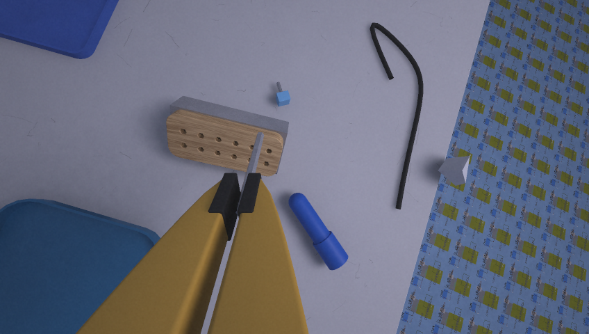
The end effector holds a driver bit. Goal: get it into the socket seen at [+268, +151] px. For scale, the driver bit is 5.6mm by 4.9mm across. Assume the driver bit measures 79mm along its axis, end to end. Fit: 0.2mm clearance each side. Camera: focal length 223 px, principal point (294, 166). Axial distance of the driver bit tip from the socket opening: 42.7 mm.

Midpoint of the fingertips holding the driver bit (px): (245, 187)
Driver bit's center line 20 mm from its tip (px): (257, 148)
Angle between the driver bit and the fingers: 2°
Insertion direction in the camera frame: [0.03, -0.57, 0.82]
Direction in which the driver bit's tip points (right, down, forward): [0.00, -0.59, 0.80]
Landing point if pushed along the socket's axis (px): (267, 114)
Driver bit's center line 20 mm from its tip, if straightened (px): (256, 147)
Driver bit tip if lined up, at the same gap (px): (262, 176)
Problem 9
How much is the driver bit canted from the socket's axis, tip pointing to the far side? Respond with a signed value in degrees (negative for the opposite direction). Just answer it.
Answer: -1
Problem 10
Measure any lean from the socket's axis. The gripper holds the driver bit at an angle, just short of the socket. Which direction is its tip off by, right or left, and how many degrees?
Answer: Left, 2 degrees
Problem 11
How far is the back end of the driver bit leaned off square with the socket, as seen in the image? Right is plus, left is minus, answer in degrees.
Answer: 2°
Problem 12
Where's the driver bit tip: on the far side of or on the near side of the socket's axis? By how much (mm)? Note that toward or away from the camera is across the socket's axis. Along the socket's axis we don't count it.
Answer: Near side, 38.6 mm
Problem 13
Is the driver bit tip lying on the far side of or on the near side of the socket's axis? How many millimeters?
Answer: Near side, 38.6 mm
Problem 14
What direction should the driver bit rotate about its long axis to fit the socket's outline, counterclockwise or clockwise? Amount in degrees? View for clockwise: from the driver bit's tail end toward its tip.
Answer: Hard to tell from this view: somewhere between 22° clockwise and 28° counterclockwise. I'd look again from closer, or from another side.
